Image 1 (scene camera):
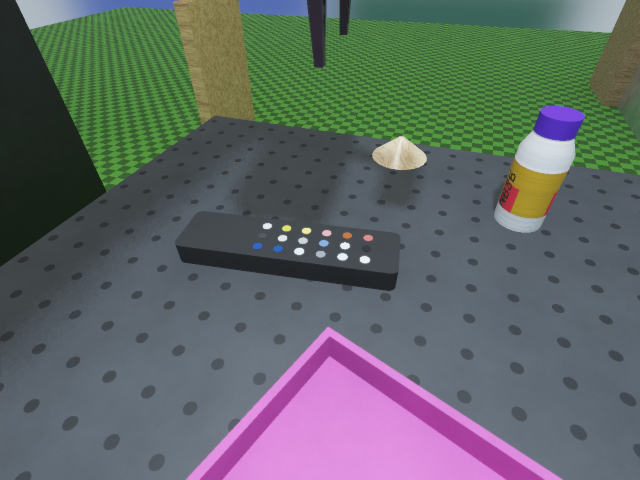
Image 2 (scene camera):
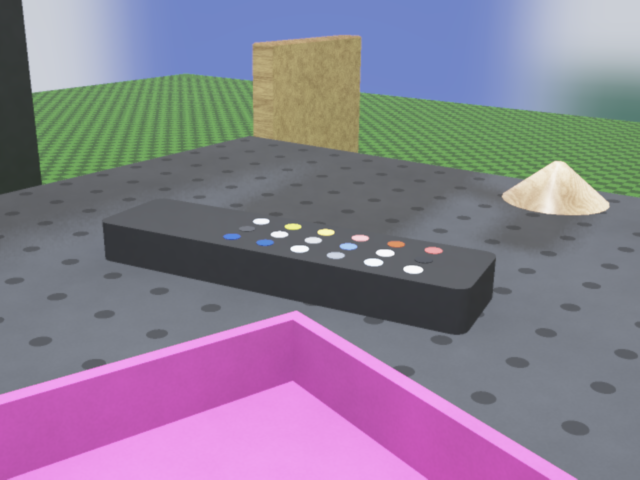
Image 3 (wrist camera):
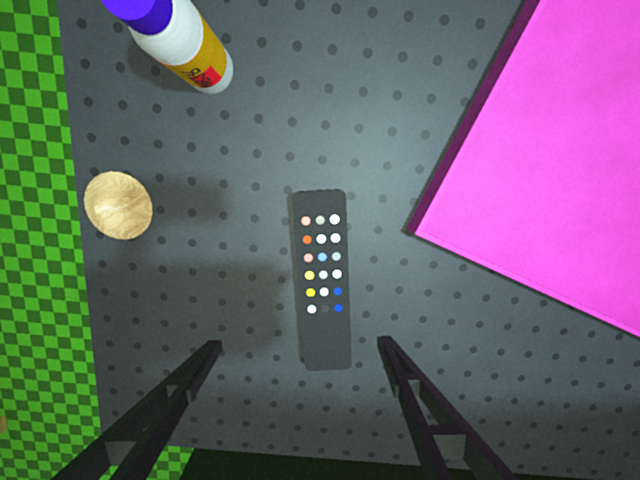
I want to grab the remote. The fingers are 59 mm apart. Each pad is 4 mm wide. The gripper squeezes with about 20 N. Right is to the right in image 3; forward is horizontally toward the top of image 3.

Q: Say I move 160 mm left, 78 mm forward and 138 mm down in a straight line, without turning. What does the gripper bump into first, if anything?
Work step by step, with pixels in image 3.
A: Path of the gripper's tip: [299, 342] to [115, 157]
Height above the table: 149 mm to 11 mm
Nothing is in the way.
Answer: Nothing
